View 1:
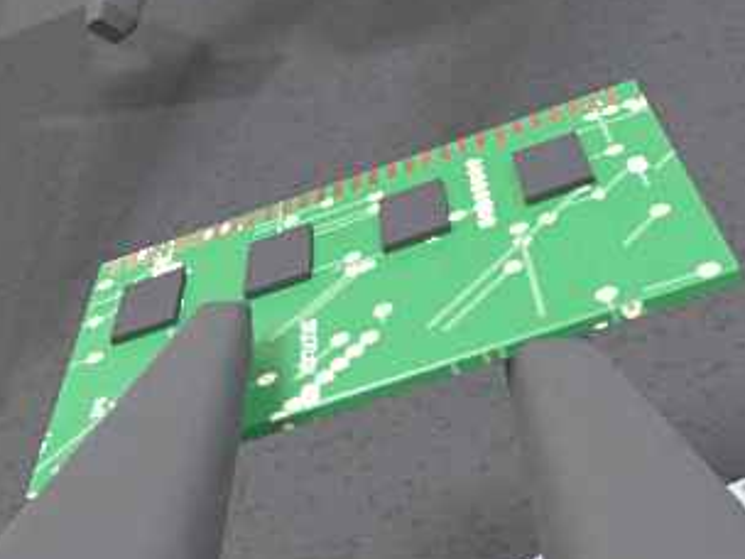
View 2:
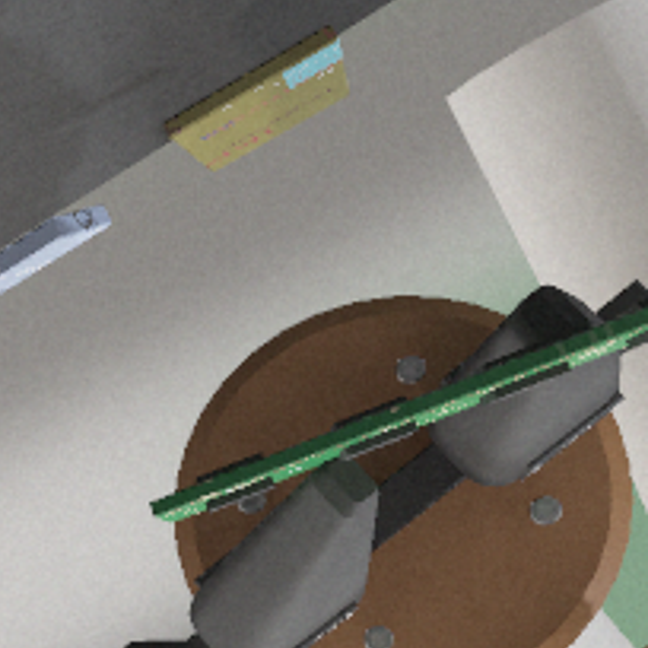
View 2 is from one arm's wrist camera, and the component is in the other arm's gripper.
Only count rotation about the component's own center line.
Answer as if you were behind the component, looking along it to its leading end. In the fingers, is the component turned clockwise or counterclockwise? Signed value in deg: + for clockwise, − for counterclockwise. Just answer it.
-19

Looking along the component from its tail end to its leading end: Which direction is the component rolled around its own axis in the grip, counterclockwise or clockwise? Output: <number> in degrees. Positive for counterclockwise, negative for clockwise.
+19

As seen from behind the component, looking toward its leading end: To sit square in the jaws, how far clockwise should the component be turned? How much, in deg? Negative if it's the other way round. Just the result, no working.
+19

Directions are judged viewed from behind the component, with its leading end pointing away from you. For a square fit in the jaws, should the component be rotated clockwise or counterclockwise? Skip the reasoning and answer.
clockwise
